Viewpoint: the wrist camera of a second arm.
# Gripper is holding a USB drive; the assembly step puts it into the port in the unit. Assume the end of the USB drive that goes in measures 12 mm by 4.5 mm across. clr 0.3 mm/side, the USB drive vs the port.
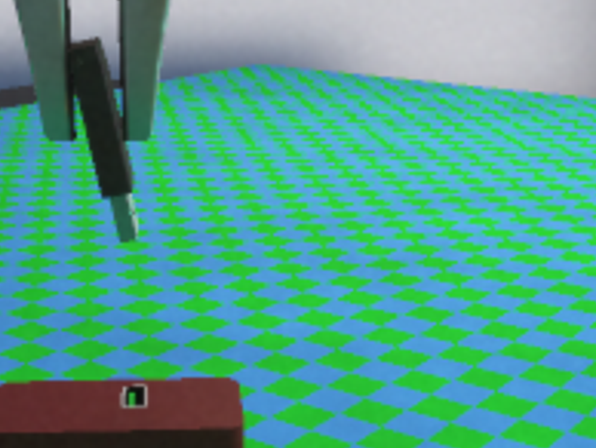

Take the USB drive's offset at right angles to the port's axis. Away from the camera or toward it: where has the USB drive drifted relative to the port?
Away from it
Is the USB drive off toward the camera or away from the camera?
away from the camera
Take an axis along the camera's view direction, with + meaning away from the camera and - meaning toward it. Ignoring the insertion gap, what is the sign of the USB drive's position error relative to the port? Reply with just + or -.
+
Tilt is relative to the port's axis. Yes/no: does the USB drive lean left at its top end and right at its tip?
yes
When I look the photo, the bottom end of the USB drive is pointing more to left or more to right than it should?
right
